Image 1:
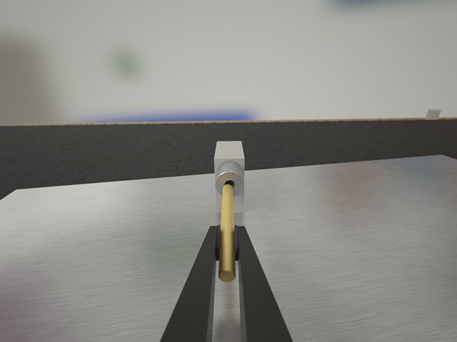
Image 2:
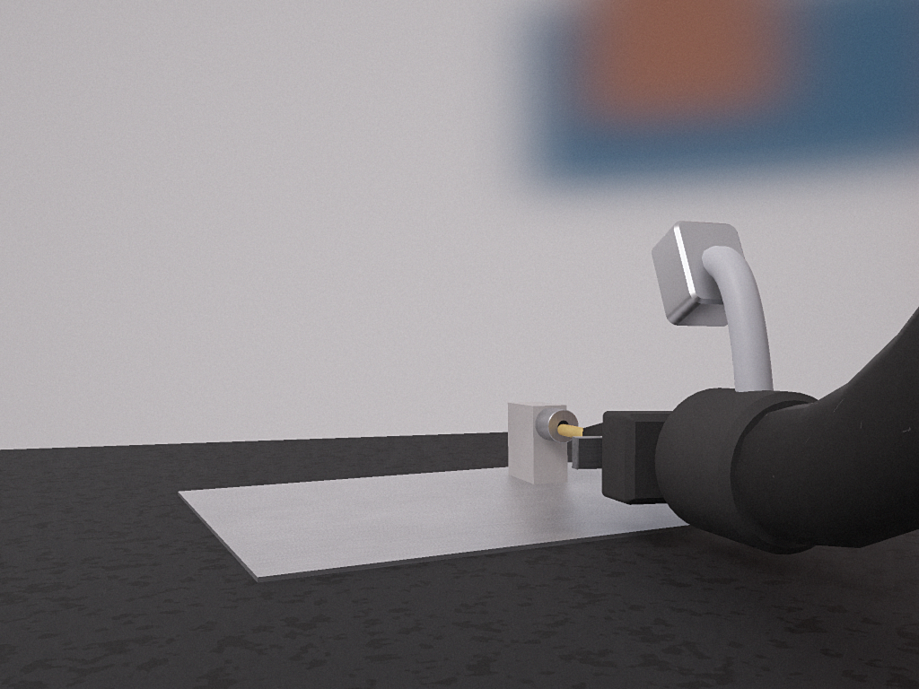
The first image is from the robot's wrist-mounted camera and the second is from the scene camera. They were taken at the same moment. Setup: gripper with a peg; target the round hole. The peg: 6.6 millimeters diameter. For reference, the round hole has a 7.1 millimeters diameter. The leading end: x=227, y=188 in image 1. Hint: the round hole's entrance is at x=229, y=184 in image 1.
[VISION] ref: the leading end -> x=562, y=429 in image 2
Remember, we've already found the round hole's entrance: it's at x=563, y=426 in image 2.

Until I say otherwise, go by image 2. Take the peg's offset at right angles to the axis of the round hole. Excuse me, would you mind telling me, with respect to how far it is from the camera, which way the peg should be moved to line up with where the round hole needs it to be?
Farther from the camera
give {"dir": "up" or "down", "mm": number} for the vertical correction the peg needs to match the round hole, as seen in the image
{"dir": "up", "mm": 2}
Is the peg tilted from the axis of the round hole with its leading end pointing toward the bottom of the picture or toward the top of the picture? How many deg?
0 degrees
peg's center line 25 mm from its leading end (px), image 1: x=227, y=209
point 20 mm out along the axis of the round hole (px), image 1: x=229, y=200
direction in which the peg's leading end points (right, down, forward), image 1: [0.00, -0.40, 0.92]
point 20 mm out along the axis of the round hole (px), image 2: x=577, y=428
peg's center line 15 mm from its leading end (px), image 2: x=573, y=431
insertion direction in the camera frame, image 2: [-0.29, 0.02, 0.96]
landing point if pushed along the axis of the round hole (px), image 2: x=561, y=429
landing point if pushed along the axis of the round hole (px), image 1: x=227, y=187
